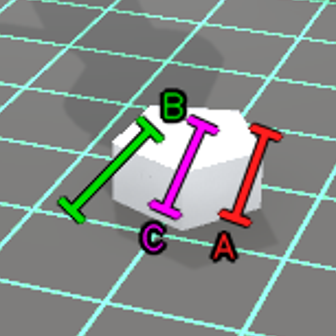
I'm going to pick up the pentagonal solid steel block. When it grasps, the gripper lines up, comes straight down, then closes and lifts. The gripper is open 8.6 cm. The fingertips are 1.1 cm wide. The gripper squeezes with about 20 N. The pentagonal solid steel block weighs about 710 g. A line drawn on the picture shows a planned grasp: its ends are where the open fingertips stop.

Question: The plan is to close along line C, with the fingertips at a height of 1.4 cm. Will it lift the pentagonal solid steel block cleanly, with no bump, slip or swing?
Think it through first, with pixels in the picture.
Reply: Open fingertips: [165, 209] and [202, 125]
Way in: clear.
The fingers overlap it by 1.6 cm from their tips.
Width at the pads: 6.4 cm
Once gripped, the pads press on it about 10° from head-on.
Weight: about 710 g
Center of mass: [188, 164], 0.3 cm horizontally from the middle of where it's gripped
The pads can hold that.
Answer: Yes
